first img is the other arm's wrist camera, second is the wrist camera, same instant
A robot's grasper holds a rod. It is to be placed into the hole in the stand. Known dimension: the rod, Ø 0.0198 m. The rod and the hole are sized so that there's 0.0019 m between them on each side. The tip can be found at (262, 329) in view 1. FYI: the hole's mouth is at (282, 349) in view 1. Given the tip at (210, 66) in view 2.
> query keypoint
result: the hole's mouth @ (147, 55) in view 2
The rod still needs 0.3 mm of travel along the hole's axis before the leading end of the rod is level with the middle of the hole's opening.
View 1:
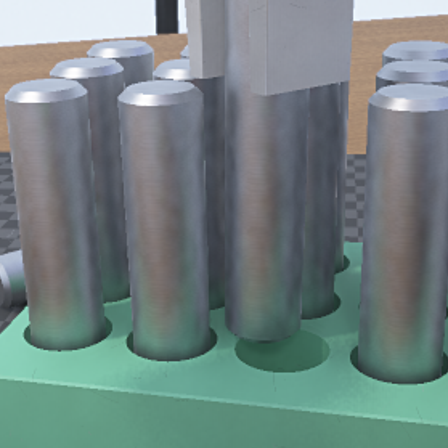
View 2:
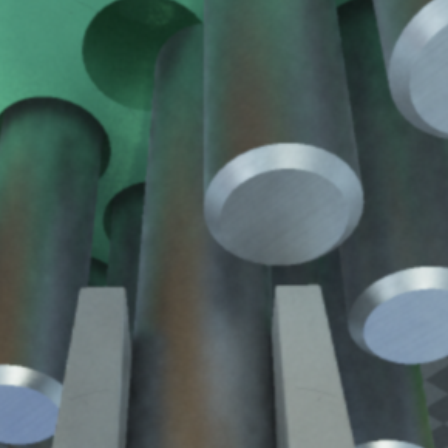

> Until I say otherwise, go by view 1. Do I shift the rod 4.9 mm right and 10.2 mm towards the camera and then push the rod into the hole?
Yes. It's already straight, so go ahead.
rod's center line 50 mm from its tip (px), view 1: (266, 143)
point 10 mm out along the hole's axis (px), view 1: (282, 313)
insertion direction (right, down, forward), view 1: [0.04, 0.93, 0.37]
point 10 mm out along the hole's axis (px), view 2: (145, 89)
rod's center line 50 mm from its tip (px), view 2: (205, 264)
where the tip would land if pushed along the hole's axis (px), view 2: (210, 65)
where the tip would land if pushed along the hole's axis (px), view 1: (262, 330)
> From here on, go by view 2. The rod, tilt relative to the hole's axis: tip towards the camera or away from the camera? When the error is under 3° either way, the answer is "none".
none
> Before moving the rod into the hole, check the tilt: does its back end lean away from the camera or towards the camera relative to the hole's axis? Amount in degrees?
away, 1°
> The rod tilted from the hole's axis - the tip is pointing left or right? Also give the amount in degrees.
right, 1°
